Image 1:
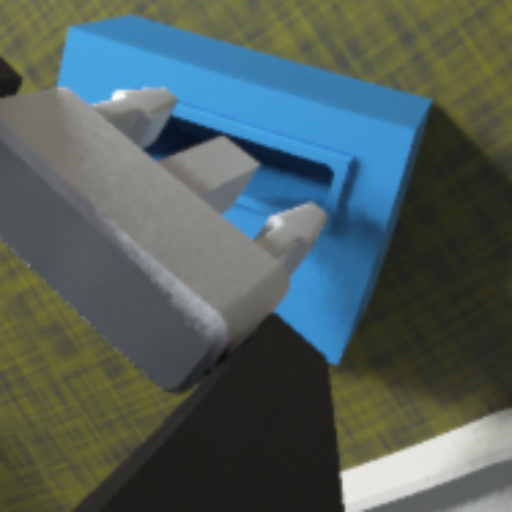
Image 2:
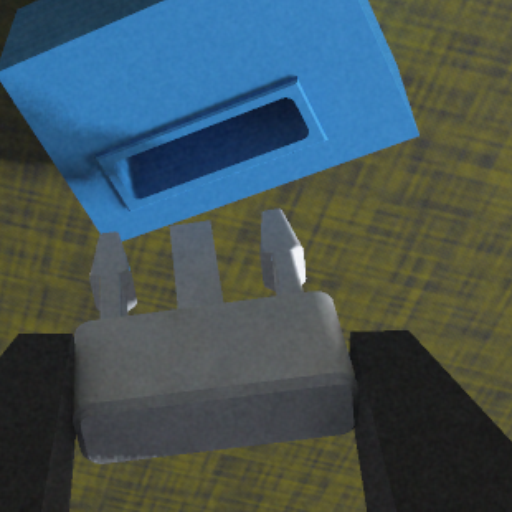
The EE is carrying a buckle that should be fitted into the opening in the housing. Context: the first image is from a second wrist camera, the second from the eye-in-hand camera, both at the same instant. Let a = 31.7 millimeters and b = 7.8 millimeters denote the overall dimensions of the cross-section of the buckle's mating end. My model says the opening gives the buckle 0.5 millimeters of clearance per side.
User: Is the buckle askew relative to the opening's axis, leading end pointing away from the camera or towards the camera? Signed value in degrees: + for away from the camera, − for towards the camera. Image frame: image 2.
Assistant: 2
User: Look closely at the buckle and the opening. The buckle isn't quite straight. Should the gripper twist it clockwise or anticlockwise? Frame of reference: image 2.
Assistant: anticlockwise
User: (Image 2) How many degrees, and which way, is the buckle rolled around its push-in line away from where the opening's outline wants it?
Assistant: 18° clockwise.
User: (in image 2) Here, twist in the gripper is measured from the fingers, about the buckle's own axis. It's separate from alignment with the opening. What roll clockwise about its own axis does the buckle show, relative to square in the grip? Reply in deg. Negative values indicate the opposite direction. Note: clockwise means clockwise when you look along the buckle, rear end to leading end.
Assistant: -5
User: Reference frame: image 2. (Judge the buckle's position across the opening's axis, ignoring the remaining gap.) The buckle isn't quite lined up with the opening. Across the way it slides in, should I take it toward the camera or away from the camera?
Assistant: toward
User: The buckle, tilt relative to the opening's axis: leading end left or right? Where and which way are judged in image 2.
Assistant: Left
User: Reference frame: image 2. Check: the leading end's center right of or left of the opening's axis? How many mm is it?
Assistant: 3 mm left
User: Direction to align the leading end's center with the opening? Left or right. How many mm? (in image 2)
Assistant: 3 mm right
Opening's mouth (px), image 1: (226, 161)
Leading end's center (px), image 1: (228, 172)
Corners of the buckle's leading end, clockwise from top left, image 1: (162, 85), (329, 215), (296, 260), (135, 130)
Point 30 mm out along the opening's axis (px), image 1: (140, 221)
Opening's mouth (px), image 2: (209, 150)
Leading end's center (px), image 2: (192, 240)
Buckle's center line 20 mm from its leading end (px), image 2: (204, 331)
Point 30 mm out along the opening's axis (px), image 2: (210, 272)
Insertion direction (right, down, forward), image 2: [0.09, -0.50, 0.86]
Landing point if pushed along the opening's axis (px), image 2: (193, 180)
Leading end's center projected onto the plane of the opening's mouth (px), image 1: (264, 144)
